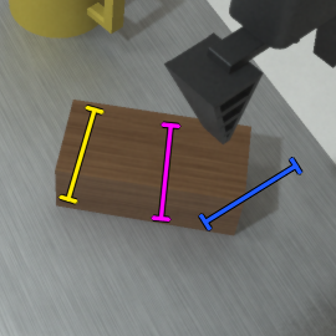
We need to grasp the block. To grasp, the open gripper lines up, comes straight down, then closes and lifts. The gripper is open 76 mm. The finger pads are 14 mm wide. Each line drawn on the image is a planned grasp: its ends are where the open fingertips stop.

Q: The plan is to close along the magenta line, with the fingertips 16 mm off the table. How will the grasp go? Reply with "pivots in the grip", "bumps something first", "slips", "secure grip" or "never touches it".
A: secure grip
